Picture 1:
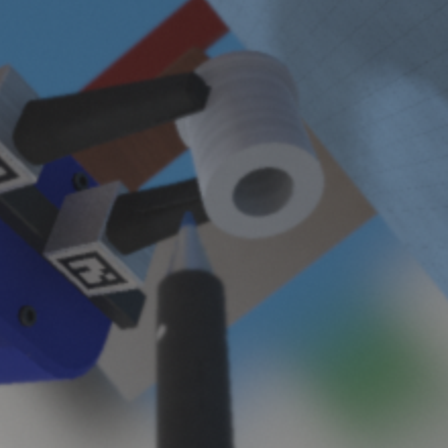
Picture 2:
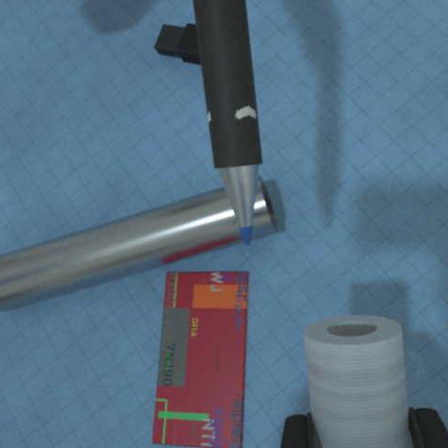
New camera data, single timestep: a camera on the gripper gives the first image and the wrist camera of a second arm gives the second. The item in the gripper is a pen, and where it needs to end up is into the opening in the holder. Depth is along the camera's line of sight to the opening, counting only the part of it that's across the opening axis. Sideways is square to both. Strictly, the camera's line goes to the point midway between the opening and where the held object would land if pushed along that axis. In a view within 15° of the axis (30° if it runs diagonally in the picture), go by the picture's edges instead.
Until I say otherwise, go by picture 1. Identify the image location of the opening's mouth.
(263, 192)
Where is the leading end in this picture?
(188, 213)
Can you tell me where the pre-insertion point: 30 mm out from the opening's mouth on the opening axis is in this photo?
(304, 322)
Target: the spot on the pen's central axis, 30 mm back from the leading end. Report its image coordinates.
(193, 386)
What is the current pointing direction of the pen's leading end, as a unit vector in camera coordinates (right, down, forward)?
[0.10, -0.75, 0.65]
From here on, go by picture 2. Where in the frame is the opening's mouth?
(351, 328)
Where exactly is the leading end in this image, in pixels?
(247, 244)
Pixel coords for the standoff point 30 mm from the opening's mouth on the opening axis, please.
(339, 178)
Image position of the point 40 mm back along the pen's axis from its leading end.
(221, 14)
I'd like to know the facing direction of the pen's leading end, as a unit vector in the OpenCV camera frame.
[0.10, 0.97, 0.21]
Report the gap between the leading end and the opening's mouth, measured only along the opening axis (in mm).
19.1 mm
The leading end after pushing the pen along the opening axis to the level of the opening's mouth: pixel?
(257, 343)
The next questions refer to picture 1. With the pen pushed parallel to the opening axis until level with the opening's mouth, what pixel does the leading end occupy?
(172, 137)
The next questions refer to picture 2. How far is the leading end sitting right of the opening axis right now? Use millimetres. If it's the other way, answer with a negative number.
-18.7
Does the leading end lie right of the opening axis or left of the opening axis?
Left
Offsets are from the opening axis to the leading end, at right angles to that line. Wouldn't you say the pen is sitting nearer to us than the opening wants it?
Yes
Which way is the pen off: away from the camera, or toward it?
toward
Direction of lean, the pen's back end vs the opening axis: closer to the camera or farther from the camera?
Closer
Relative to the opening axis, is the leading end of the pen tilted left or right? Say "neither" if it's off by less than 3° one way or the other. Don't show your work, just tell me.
neither
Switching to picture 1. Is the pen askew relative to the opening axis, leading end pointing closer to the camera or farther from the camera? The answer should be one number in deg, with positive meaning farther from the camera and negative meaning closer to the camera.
-3
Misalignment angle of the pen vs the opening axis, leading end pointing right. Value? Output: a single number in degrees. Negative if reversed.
7
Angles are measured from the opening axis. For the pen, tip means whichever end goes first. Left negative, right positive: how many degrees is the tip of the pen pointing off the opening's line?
7°
